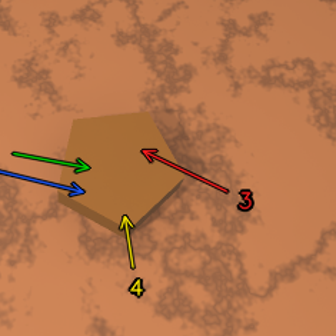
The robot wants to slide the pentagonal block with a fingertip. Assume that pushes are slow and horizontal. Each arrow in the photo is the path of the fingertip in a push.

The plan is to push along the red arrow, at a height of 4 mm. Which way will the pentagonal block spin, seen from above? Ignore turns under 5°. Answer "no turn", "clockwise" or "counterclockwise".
counterclockwise

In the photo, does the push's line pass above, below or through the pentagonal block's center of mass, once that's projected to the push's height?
Above it

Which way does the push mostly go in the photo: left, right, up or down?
left

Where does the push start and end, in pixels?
From [227, 191] to [143, 151]
